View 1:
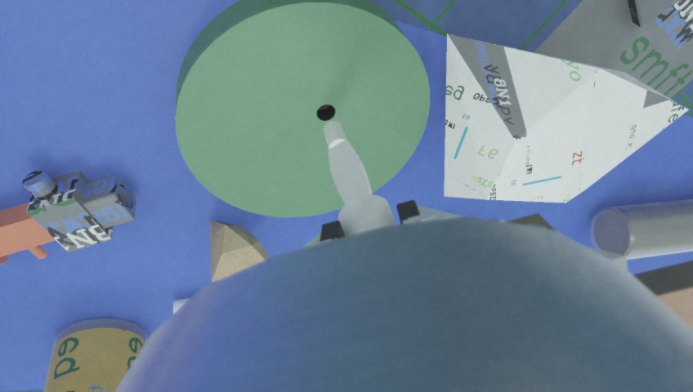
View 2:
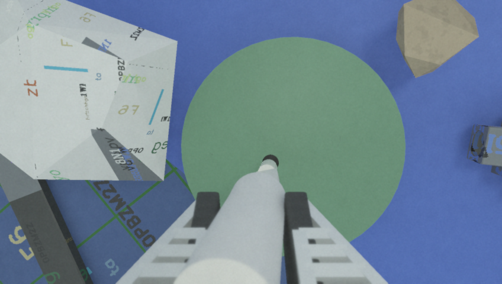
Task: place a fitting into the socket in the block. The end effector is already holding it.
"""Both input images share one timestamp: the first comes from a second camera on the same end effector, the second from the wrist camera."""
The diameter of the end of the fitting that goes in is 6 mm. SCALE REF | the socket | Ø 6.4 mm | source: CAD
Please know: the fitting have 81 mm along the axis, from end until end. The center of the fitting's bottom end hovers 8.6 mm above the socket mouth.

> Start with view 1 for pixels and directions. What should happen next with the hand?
It's lined up and straight, so slide it straight in.
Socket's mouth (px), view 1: (326, 112)
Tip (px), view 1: (332, 128)
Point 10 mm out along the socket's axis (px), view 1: (332, 130)
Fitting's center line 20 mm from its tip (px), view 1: (347, 169)
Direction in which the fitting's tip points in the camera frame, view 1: [-0.24, -0.70, 0.67]
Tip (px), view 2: (268, 167)
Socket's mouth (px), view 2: (270, 162)
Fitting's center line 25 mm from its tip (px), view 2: (262, 185)
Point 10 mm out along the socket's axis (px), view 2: (268, 168)
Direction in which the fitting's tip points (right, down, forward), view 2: [0.12, -0.15, 0.98]
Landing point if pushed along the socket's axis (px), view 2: (270, 162)
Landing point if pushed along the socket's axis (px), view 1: (326, 112)
